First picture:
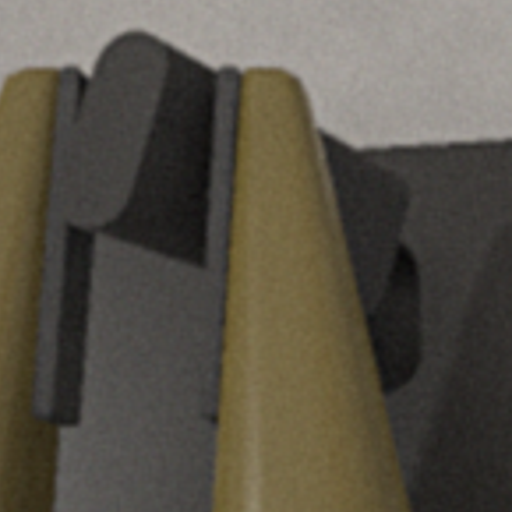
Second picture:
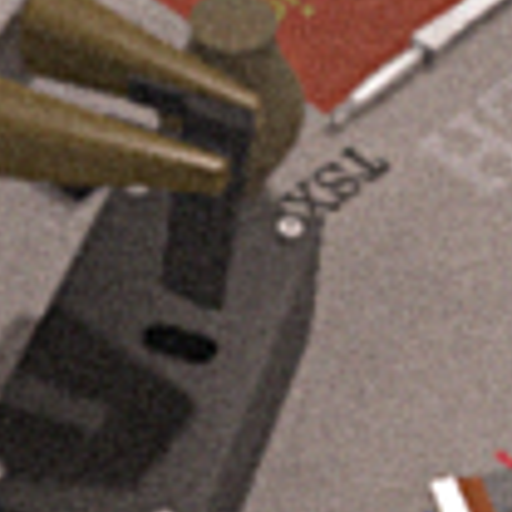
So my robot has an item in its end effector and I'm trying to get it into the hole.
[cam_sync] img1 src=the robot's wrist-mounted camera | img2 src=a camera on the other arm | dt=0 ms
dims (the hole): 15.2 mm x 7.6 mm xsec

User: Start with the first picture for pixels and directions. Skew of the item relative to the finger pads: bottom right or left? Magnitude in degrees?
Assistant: Right, 20°
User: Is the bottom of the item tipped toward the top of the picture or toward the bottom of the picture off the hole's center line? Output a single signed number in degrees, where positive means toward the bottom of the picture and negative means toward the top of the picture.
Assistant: -1
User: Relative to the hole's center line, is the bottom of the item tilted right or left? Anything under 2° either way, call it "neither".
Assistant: Right
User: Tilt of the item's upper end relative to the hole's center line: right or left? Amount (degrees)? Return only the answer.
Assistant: Left, 20°
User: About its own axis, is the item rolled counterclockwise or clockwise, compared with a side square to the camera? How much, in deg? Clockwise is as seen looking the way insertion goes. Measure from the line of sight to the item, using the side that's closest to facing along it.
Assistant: Counterclockwise, 10°
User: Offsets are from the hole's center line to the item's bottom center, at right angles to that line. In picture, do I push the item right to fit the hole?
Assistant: No
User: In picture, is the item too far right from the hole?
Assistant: Yes
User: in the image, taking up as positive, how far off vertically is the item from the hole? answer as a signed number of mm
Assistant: +2.9 mm
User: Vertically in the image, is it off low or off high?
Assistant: High
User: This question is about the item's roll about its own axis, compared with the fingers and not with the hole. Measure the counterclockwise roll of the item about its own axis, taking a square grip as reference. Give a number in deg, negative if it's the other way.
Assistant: -15
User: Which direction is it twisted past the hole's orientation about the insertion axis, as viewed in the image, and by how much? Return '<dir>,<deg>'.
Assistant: clockwise,19
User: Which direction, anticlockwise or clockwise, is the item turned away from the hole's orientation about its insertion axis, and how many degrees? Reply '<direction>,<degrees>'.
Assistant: clockwise,19
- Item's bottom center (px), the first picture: (367, 242)
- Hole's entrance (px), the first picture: (380, 313)
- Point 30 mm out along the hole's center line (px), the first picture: (331, 241)
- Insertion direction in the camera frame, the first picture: [0.00, 0.25, 0.97]
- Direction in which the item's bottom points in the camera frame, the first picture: [0.33, 0.23, 0.92]
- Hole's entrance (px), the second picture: (179, 343)
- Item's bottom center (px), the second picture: (192, 292)
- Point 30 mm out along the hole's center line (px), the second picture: (179, 237)
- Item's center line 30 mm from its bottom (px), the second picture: (215, 143)
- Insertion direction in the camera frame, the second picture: [-0.03, 0.65, 0.76]
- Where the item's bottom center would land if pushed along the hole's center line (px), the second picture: (191, 352)
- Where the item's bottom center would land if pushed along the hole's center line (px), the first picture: (391, 284)
